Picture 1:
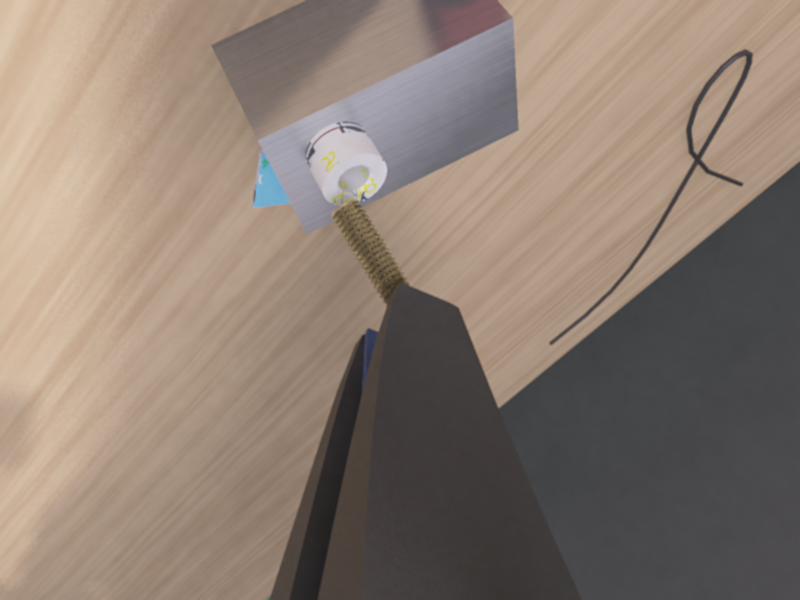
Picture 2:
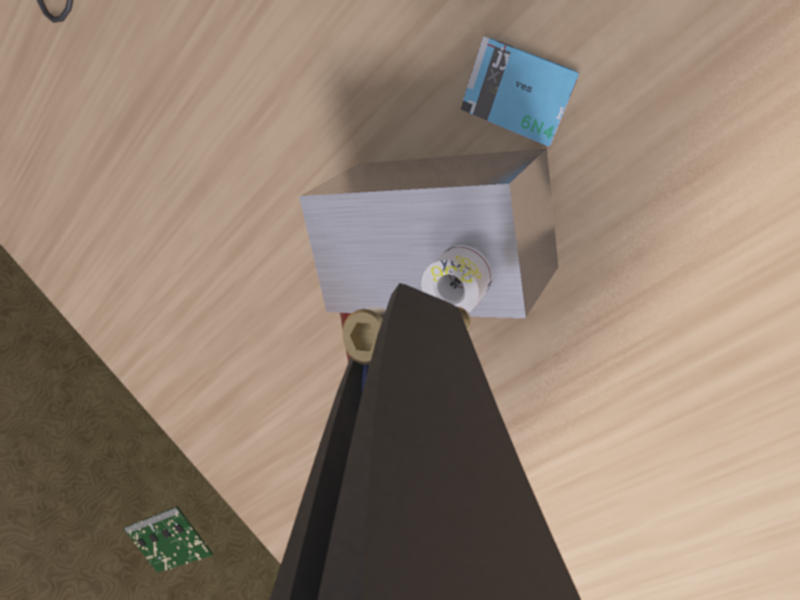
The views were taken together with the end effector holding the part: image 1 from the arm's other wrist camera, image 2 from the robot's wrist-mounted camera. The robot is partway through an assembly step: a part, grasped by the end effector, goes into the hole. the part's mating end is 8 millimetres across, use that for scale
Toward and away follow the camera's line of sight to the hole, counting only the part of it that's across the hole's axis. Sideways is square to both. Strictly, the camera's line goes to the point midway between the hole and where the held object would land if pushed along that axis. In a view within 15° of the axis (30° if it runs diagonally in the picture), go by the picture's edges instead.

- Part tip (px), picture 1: (344, 208)
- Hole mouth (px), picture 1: (355, 180)
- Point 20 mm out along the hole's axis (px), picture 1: (387, 236)
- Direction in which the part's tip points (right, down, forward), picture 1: [-0.52, -0.84, 0.15]
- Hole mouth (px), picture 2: (449, 288)
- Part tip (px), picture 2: (458, 320)
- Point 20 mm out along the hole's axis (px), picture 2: (422, 319)
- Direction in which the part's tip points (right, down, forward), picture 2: [0.52, -0.06, 0.85]
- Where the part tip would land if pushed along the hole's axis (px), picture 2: (471, 304)
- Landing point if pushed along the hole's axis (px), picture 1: (328, 179)
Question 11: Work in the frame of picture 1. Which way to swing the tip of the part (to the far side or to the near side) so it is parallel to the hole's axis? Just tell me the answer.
Far side
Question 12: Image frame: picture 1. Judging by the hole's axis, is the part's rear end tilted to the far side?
Yes
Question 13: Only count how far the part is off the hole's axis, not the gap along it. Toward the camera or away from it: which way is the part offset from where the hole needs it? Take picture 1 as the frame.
Toward
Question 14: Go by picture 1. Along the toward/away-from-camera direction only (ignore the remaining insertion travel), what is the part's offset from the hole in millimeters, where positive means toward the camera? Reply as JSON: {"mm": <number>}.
{"mm": 5.3}
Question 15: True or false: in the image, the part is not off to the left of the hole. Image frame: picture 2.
True
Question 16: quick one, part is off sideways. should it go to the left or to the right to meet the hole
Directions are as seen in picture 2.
to the left
